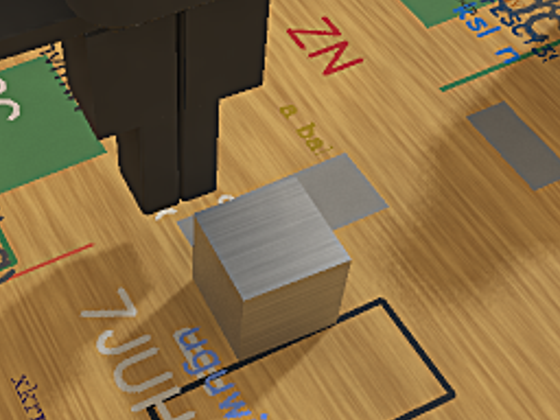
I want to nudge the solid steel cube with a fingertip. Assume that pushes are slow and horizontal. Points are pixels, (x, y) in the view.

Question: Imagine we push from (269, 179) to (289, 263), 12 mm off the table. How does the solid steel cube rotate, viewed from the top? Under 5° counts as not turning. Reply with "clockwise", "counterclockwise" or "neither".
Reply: clockwise
